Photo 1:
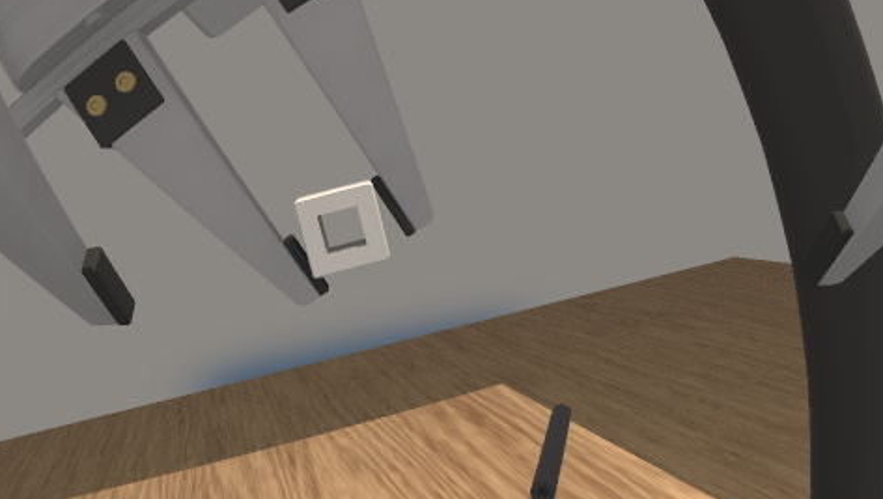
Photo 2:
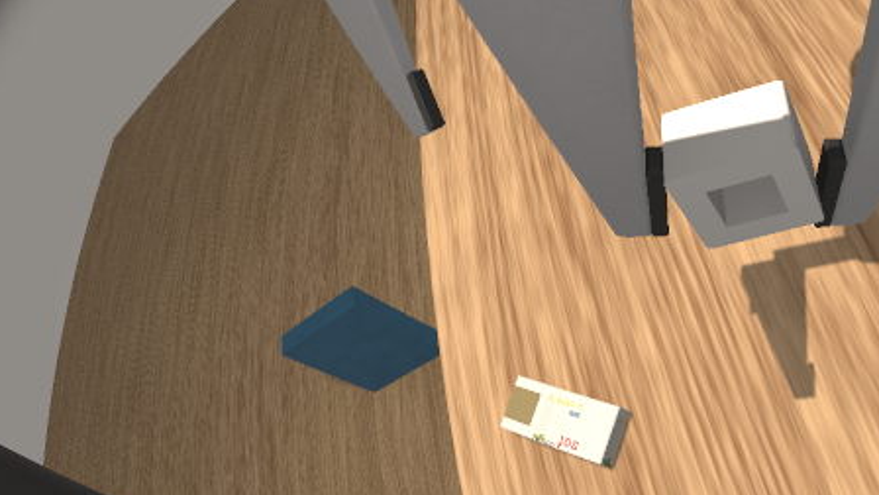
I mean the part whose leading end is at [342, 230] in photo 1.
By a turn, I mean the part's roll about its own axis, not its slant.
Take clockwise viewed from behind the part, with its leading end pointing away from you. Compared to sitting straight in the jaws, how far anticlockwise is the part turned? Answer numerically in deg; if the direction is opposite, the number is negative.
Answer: 20
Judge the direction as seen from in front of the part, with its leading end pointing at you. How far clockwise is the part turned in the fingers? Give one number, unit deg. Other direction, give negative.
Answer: 20
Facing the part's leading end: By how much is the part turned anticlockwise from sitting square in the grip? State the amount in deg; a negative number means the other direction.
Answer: -20
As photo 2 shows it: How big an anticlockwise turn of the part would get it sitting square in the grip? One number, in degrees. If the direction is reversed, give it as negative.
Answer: -20
